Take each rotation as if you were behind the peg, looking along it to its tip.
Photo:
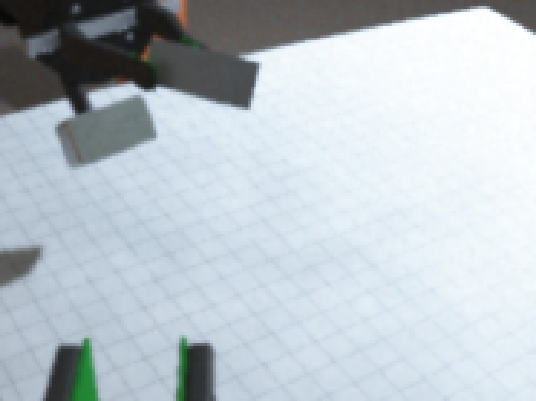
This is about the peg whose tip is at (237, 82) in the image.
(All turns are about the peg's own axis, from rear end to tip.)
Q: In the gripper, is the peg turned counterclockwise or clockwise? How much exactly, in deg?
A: 26 degrees counterclockwise
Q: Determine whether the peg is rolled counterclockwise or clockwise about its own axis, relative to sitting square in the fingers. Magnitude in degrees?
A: 26 degrees counterclockwise
